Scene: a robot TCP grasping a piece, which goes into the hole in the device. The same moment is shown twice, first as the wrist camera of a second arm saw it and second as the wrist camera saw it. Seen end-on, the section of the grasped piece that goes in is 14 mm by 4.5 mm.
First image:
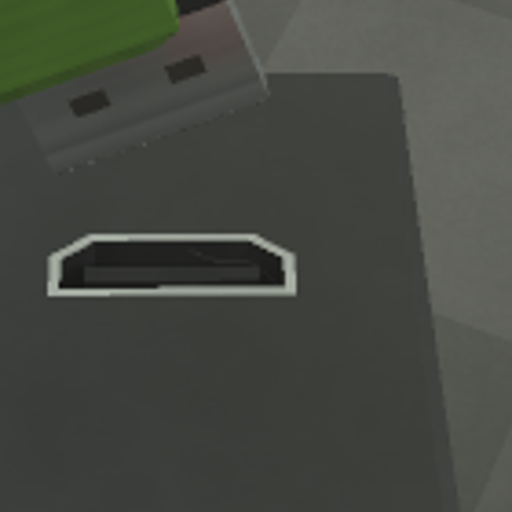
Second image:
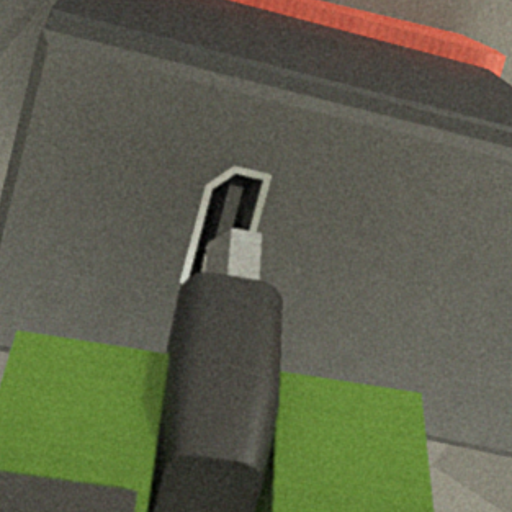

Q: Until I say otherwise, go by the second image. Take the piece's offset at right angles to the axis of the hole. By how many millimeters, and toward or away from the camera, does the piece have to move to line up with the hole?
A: 0.7 mm toward the camera.

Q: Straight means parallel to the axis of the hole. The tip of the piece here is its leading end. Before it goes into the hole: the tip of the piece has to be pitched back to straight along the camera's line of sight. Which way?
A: Away from the lens

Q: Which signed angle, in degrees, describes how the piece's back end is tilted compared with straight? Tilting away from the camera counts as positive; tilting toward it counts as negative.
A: +20.1°

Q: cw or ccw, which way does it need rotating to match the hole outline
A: cw

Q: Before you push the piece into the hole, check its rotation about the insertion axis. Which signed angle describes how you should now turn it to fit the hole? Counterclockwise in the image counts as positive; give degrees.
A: -3.9°

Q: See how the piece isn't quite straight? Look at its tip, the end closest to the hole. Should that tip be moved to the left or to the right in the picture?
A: Left
